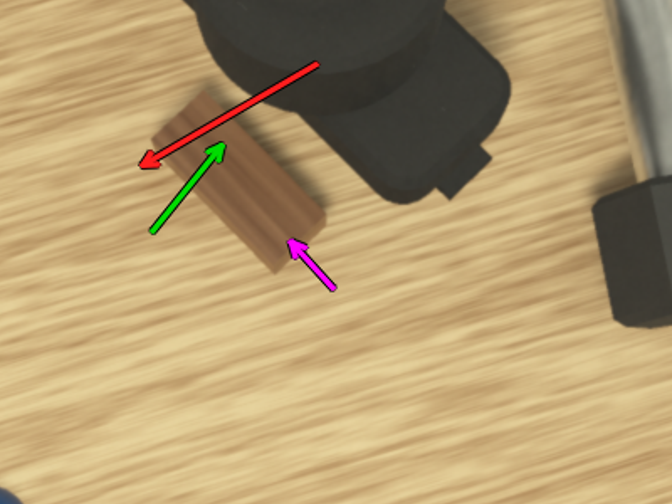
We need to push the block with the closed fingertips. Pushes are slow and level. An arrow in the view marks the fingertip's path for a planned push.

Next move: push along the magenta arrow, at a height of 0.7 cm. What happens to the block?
It slides along with almost no turn.
